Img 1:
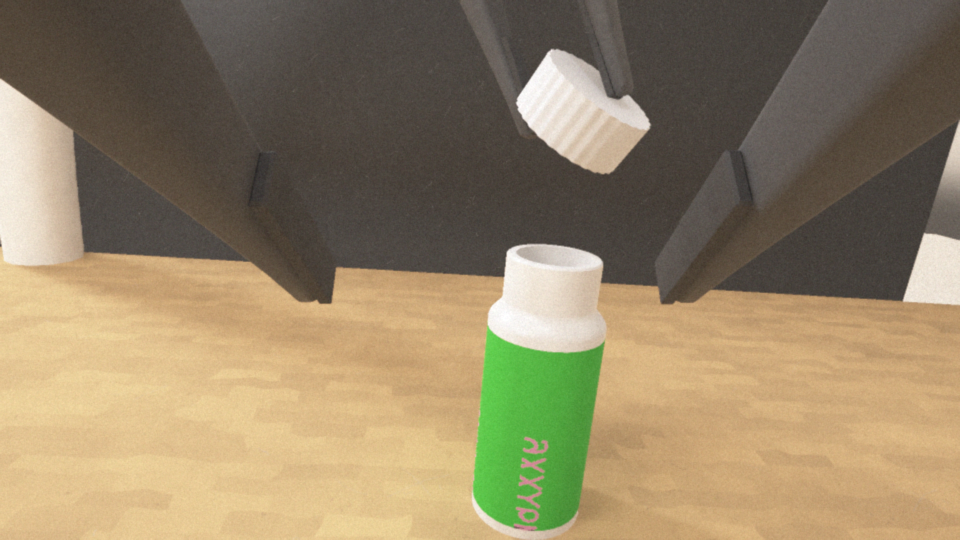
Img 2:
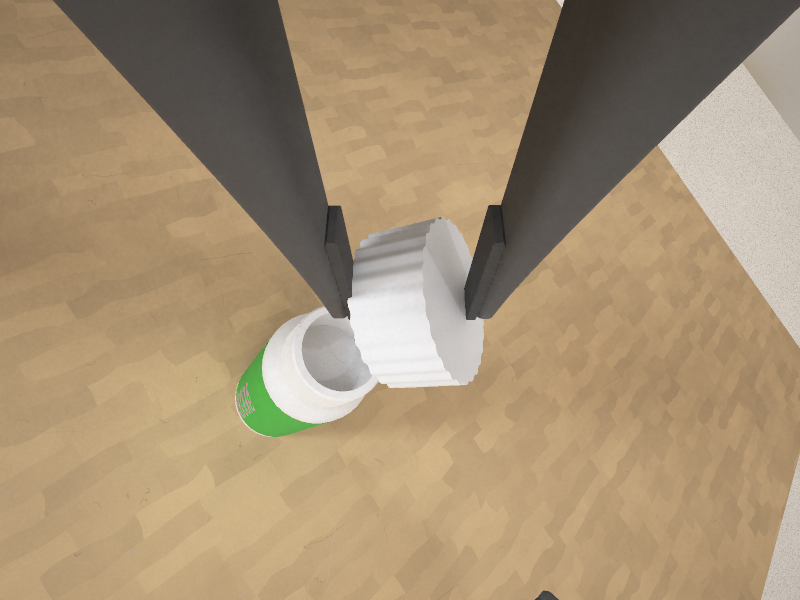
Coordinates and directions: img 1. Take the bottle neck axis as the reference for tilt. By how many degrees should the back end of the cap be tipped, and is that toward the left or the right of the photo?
29.9°, toward the left.

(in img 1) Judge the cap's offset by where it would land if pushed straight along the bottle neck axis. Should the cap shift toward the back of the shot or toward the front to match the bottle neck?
Toward the front

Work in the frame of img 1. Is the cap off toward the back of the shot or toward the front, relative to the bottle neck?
Toward the back

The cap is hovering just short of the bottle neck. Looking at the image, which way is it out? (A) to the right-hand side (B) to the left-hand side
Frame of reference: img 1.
B

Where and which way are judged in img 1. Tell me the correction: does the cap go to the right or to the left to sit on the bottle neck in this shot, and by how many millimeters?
To the right, 1.3 millimeters

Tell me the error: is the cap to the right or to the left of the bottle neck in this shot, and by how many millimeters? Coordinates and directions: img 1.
To the left, 1.3 millimeters

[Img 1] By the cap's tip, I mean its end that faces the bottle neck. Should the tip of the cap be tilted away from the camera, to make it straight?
No

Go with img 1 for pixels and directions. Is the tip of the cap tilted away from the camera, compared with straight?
Yes

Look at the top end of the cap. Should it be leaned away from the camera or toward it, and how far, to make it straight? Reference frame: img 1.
Away from the camera, 18.6 degrees
